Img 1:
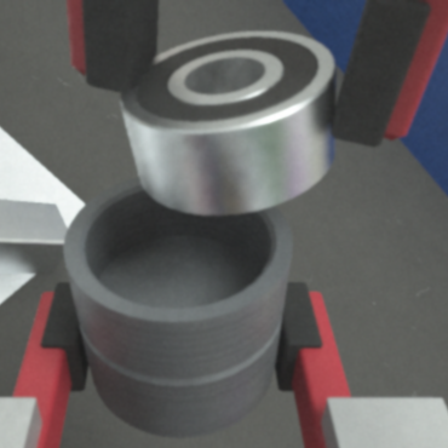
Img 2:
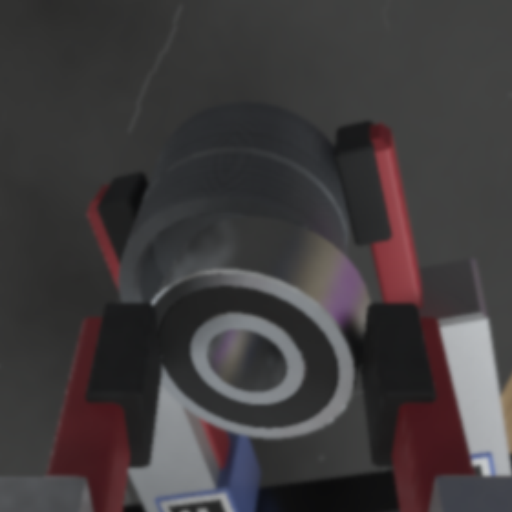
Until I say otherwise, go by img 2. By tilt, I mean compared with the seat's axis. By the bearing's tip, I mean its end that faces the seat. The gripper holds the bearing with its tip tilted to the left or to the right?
The tip is tilted to the right.
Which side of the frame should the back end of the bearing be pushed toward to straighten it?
Right
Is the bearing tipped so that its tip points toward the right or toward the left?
Its tip points toward the right.
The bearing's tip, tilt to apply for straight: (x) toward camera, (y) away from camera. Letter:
y
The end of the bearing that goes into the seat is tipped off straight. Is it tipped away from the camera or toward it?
toward
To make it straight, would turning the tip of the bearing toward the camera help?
No
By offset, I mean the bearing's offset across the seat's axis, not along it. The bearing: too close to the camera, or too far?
Too close
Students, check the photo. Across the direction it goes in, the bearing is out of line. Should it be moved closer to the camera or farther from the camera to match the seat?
Farther
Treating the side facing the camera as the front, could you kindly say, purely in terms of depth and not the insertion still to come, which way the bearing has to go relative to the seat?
Toward the back
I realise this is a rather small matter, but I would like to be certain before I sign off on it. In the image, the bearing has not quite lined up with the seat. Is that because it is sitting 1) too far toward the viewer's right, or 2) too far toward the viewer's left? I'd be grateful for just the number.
1
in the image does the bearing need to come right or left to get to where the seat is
left
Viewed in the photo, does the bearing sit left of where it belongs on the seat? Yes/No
No
